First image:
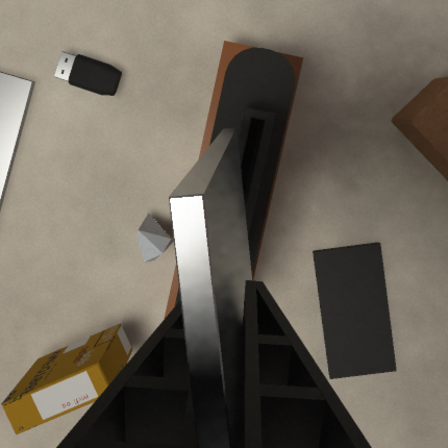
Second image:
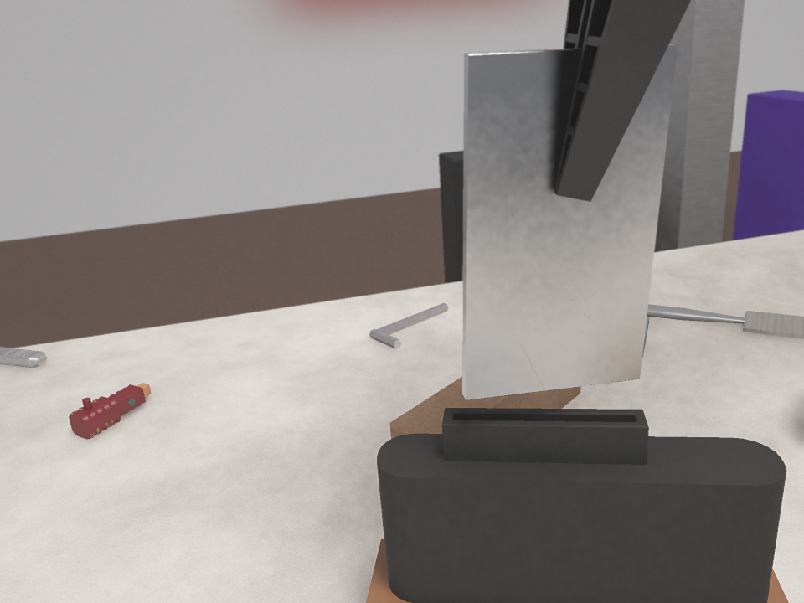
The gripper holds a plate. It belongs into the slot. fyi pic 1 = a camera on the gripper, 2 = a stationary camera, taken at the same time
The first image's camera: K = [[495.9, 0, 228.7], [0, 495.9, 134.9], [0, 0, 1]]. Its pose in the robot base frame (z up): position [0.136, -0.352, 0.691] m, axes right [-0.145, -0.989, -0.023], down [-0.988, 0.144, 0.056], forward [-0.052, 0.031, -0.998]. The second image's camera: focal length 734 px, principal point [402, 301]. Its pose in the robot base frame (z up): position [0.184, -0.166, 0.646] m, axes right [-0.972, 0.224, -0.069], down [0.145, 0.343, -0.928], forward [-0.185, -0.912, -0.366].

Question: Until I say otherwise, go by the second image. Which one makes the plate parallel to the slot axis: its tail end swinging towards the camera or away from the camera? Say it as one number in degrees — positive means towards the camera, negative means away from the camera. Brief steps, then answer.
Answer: Leading end at [551, 386]
50 mm back along its center line: [561, 226]
If it were straight, that would be at [553, 225]
The difference has a component of 1.0 px towards the camera
At about 1.02 px/mm, that's 1.0 / 1.02 = 1.0 mm
Its tail end leans asin(1.0 / 50) = 1° that way, so its leading end points away from the camera
Answer: -1
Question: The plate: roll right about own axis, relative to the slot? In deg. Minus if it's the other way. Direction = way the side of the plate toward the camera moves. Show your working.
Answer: Across its leading end, its midline runs from [464, 397] to [636, 376]
Matched to the slot, that would run from [461, 382] to [645, 390]
So it's rolled about 18° right
Answer: 18
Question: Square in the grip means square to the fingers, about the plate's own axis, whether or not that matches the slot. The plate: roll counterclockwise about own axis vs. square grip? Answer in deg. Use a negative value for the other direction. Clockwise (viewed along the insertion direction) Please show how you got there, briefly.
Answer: Across its leading end, its midline runs from [464, 397] to [636, 376]
Square in the fingers, that would run from [461, 390] to [642, 383]
So it's rolled about 9° counterclockwise
Answer: 9
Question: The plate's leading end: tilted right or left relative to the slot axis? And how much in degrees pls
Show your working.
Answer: Leading end at [551, 386]
50 mm back along its center line: [561, 226]
If it were straight, that would be at [553, 225]
The difference has a component of 8.5 px right
At about 3.74 px/mm, that's 8.5 / 3.74 = 2.3 mm
Its tail end leans asin(2.3 / 50) = 3° that way, so its leading end points left
Answer: Left, 3°
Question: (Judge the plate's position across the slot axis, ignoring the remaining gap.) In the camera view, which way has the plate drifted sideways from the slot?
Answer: To the right
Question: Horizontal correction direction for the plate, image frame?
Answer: left
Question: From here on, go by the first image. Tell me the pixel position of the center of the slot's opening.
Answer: [240, 200]
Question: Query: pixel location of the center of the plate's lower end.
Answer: [239, 214]
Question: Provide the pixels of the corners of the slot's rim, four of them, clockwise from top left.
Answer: [251, 117], [265, 120], [229, 281], [216, 278]
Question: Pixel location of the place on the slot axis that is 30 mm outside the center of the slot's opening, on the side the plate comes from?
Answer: [240, 220]
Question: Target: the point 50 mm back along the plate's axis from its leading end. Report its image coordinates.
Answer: [231, 275]
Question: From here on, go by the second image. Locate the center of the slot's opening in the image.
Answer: [542, 416]
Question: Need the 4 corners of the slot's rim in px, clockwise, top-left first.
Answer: [453, 411], [634, 413], [637, 421], [452, 419]
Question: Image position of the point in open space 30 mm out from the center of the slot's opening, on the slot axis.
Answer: [542, 326]
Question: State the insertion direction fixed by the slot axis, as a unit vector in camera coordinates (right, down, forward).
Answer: [0.07, 0.93, 0.37]
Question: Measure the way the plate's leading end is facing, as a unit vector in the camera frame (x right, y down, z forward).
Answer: [0.03, 0.92, 0.39]
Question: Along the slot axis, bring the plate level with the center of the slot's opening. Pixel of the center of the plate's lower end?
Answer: [551, 416]
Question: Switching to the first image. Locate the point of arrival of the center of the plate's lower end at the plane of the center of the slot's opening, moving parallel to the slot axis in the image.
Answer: [239, 208]
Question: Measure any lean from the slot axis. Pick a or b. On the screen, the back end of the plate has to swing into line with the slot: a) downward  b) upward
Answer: b
